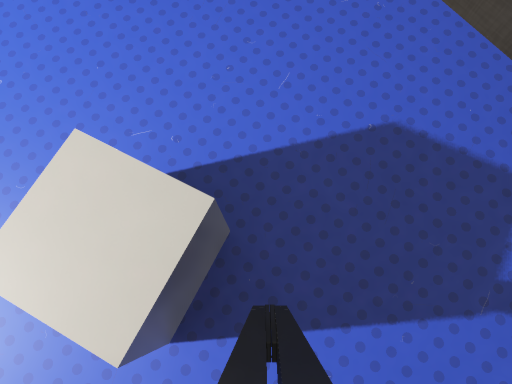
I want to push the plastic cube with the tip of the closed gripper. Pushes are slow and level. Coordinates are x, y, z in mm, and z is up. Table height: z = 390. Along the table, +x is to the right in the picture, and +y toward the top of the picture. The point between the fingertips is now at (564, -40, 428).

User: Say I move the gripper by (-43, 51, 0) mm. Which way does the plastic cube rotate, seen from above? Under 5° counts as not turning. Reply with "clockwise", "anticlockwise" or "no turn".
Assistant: anticlockwise

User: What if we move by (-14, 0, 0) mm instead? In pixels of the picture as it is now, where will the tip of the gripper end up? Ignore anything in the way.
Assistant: (231, 312)

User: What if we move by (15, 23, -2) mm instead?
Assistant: (306, 251)
